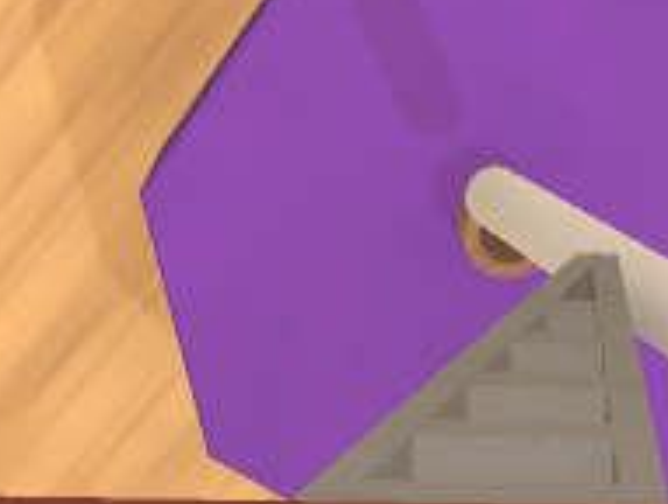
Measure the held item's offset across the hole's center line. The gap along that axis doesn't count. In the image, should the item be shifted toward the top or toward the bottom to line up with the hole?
Toward the bottom

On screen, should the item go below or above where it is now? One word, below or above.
below

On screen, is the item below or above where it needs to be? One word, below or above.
above

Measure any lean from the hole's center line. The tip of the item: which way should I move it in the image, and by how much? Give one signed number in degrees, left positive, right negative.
-11°

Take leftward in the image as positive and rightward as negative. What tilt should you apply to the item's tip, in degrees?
-11°

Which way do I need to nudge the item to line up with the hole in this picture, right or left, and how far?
Right, 3.4 mm
